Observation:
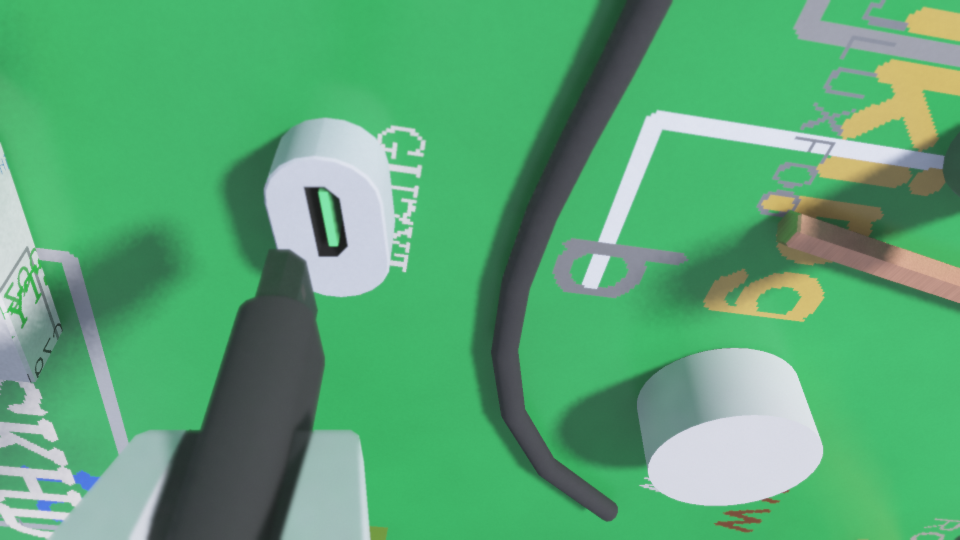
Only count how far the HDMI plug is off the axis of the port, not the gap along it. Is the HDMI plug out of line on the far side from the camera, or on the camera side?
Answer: On the camera side, 3.9 mm.
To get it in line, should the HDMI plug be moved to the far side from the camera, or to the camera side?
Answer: To the far side from the camera, 3.9 mm.
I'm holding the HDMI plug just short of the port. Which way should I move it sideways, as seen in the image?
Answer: Right.
